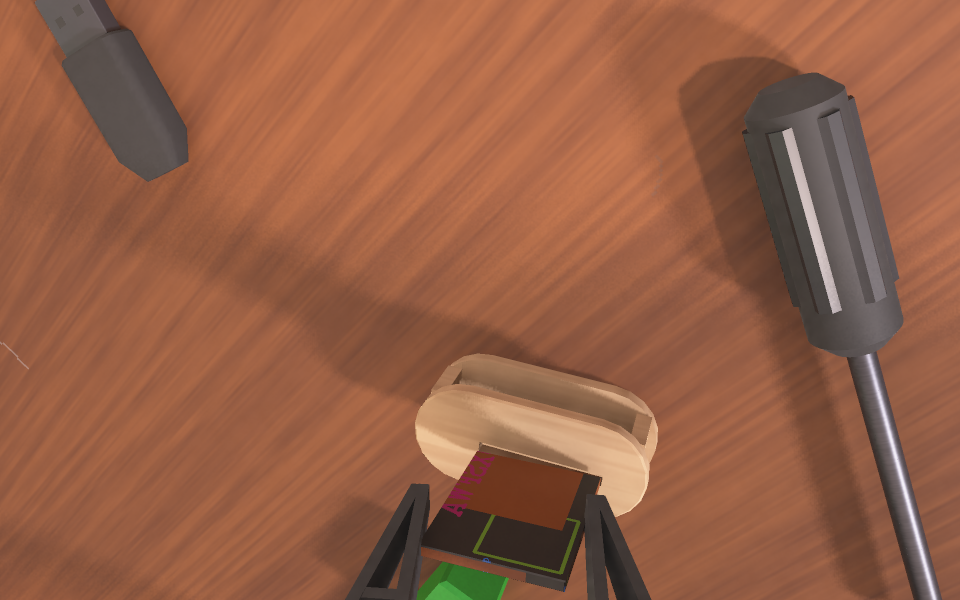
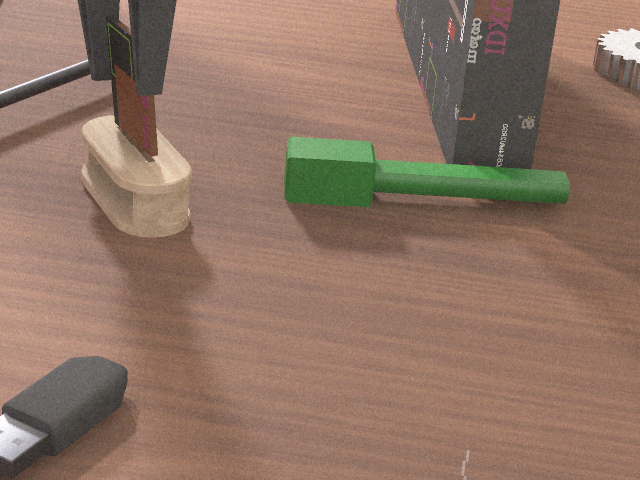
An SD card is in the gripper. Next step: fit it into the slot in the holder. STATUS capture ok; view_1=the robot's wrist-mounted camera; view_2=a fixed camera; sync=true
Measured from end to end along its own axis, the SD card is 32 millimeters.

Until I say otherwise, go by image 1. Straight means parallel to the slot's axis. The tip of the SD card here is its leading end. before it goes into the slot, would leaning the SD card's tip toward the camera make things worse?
no
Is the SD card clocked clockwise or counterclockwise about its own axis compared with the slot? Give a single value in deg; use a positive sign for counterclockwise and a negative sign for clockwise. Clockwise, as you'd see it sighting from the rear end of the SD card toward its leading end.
+4
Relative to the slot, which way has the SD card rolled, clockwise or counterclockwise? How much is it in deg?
counterclockwise, 4 degrees
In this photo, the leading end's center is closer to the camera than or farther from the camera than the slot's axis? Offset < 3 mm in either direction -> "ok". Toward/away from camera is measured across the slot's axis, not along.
ok
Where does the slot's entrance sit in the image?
(539, 463)
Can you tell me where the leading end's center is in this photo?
(537, 468)
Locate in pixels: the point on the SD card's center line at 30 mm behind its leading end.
(493, 560)
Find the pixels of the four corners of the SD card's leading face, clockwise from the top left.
(477, 450), (601, 476), (599, 486), (476, 459)
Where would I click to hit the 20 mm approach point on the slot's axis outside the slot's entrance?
(511, 530)
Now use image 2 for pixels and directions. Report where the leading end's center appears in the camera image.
(136, 139)
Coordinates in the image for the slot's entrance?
(135, 143)
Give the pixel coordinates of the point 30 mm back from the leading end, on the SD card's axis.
(128, 37)
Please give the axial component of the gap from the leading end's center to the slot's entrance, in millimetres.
1.4 mm
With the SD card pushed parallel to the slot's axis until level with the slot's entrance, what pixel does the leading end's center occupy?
(135, 143)
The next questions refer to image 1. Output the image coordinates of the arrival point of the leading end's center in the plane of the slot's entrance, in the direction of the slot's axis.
(539, 464)
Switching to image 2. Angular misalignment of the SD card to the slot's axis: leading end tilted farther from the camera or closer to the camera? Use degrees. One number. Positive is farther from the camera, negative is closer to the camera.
+2
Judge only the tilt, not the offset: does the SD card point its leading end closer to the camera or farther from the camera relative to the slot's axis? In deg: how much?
farther, 2 degrees
